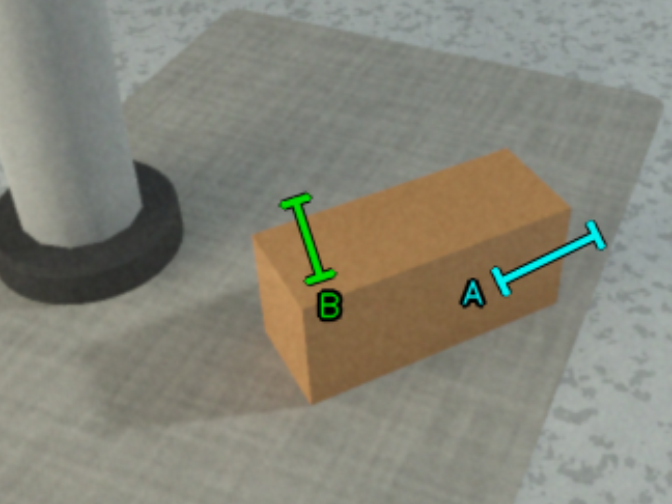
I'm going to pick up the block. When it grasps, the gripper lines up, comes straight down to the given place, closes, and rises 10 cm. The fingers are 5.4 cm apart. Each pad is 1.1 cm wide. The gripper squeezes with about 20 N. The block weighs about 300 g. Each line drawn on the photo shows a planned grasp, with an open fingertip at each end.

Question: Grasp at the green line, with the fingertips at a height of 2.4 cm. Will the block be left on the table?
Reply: Yes.
